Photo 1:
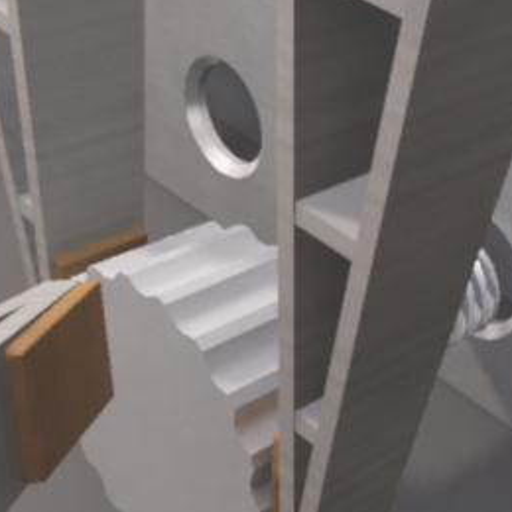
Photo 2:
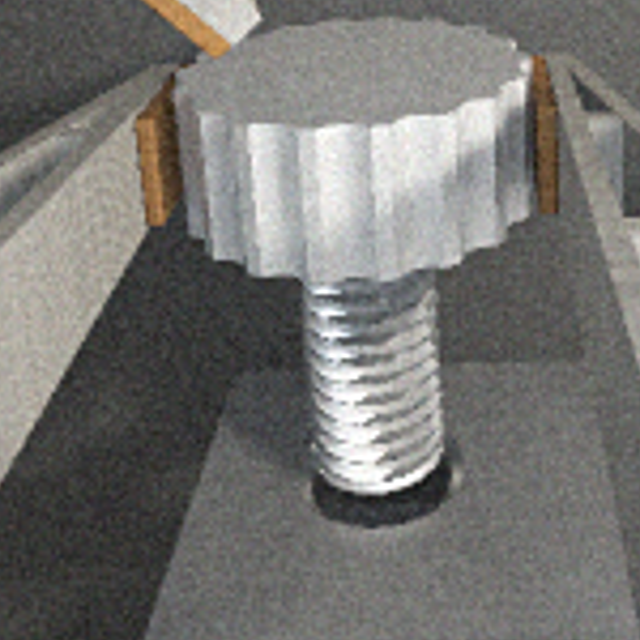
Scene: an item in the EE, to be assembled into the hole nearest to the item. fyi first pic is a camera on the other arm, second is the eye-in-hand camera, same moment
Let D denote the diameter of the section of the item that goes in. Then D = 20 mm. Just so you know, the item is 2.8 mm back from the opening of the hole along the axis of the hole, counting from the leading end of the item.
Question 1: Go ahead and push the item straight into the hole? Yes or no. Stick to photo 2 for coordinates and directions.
Yes. It's lined up and straight, so slide it straight in.

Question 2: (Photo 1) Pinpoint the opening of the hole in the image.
(469, 270)

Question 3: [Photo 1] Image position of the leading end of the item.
(459, 276)

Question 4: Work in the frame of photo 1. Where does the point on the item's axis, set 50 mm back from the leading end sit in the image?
(217, 396)

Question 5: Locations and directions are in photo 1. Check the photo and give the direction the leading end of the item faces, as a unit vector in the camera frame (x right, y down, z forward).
[0.66, -0.31, 0.69]

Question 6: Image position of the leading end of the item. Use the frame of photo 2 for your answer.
(378, 450)

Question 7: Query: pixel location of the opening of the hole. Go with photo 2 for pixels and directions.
(380, 466)

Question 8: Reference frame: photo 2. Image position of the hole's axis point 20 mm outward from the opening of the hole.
(373, 349)

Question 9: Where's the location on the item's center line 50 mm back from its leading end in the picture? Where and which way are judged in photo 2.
(358, 141)

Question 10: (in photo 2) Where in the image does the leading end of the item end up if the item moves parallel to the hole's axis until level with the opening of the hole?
(379, 466)

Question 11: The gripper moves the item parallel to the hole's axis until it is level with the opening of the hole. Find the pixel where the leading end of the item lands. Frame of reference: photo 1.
(470, 271)
